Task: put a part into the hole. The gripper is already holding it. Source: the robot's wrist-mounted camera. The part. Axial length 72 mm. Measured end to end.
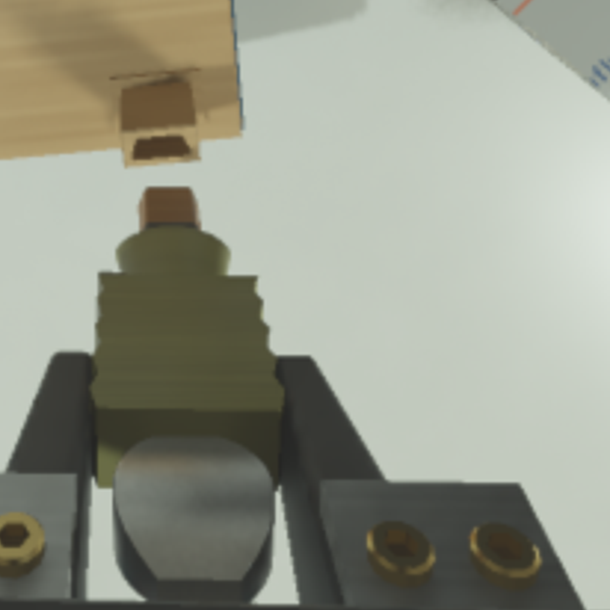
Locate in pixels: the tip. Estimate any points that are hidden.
[168, 195]

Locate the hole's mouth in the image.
[160, 147]

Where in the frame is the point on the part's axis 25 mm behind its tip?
[175, 283]

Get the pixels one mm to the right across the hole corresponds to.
5.8

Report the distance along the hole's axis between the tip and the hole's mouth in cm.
0.98 cm

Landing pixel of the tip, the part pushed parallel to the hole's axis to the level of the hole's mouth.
[166, 167]

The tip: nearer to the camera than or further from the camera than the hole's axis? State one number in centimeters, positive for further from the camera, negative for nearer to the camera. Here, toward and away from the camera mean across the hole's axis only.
+0.38

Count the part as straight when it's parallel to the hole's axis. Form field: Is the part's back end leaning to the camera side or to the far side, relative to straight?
The back end leans 1.5° to the camera side.

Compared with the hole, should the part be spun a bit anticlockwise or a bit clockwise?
anticlockwise

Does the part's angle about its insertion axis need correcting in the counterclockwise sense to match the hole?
Yes.
